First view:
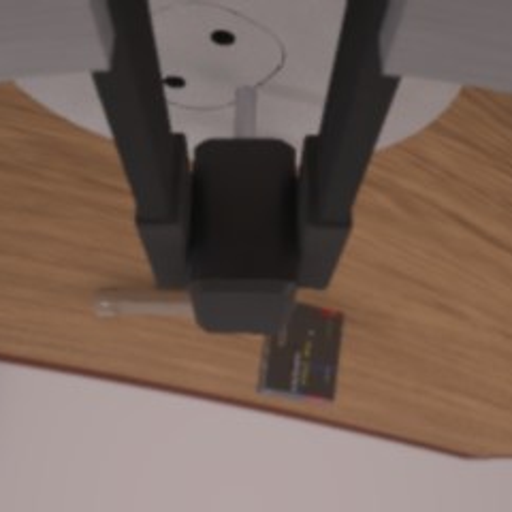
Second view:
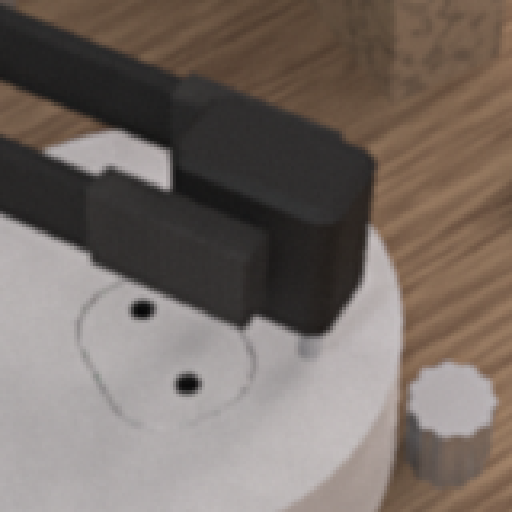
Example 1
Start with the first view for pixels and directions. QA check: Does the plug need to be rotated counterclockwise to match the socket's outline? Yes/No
No

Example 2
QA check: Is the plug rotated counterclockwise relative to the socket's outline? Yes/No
Yes

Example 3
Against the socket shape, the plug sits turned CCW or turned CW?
CCW

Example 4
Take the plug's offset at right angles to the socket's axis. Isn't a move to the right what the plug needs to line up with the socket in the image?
No

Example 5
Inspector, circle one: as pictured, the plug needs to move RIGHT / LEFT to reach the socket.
Left

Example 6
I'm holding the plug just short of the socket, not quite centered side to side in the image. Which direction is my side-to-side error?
Rightward.

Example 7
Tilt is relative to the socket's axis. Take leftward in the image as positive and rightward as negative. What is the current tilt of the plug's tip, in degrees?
7°

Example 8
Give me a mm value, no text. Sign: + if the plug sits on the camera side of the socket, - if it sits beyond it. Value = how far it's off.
-14

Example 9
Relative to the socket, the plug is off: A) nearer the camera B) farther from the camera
B

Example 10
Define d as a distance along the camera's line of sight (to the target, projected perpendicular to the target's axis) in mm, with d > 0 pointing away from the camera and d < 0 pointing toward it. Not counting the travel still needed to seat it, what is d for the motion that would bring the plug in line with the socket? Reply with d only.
-14
